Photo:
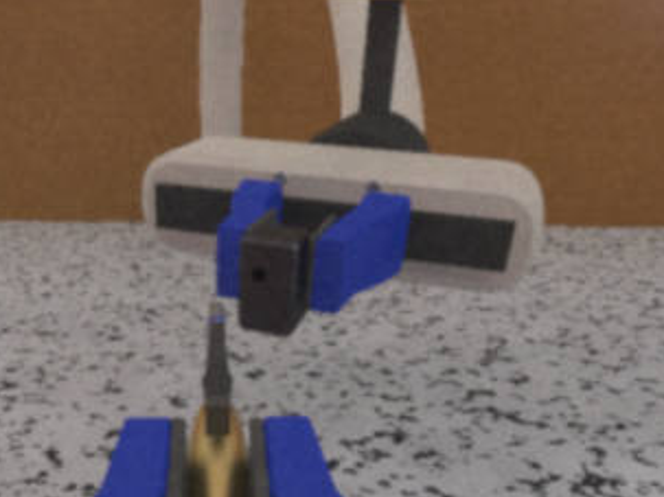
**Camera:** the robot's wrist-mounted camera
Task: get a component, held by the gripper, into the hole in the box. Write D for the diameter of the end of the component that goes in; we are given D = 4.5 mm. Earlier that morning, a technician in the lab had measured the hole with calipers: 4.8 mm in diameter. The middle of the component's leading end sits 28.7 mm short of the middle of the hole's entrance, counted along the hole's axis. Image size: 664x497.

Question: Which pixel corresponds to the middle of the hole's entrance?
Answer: (257, 275)
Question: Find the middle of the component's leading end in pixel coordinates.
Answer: (216, 309)
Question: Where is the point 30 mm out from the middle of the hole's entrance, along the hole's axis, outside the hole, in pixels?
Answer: (220, 312)
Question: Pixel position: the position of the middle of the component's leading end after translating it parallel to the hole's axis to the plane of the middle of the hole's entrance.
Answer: (252, 274)
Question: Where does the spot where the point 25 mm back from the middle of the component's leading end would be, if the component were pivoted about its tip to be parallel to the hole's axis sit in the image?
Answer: (176, 347)
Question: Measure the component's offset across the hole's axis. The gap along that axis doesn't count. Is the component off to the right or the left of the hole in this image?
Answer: The left
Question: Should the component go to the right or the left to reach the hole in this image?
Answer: The right
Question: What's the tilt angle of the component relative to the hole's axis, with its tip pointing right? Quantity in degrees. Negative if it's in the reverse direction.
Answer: -21.1
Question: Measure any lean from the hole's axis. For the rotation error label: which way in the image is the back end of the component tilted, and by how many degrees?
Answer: Right, 21.1°
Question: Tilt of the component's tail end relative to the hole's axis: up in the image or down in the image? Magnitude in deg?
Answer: 5.9° down
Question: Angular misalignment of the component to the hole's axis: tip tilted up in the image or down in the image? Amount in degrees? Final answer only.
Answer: 5.9° up
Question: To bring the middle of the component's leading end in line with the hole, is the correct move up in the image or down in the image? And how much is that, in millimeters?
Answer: 0 mm
